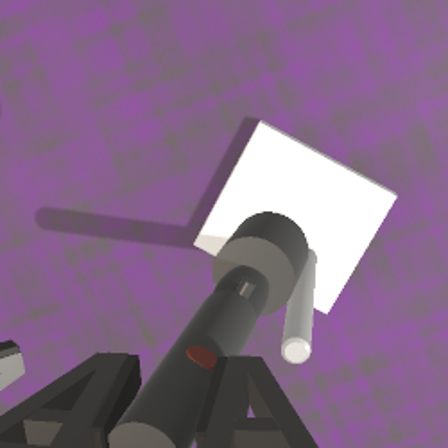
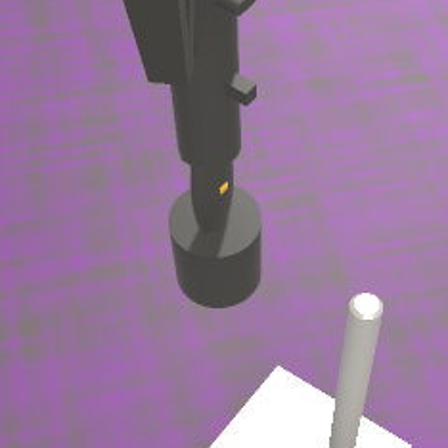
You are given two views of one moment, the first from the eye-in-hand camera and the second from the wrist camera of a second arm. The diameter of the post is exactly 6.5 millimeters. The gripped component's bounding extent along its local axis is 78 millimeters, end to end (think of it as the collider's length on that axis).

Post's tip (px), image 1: [295, 352]
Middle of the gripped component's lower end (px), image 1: [270, 248]
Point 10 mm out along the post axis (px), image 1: [293, 372]
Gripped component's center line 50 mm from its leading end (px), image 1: [204, 356]
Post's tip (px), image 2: [366, 303]
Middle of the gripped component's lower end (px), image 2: [219, 272]
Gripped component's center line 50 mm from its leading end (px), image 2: [204, 71]
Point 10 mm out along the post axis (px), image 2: [372, 270]
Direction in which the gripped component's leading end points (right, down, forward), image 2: [-0.04, 0.54, 0.84]
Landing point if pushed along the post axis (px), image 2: [220, 306]
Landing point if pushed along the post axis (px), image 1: [274, 232]

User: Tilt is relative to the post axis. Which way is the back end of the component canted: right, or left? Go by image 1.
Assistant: It's canted left.

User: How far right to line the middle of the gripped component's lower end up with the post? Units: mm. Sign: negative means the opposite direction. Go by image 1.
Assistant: +8.5

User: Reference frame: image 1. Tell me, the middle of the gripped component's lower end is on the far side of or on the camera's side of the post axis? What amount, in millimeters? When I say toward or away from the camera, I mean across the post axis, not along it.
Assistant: Camera's side, 26.7 mm

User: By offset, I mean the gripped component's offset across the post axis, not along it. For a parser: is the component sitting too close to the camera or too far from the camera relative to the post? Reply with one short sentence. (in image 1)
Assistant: It is too close to the camera.

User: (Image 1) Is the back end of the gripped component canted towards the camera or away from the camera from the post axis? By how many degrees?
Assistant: Away, 1 degree
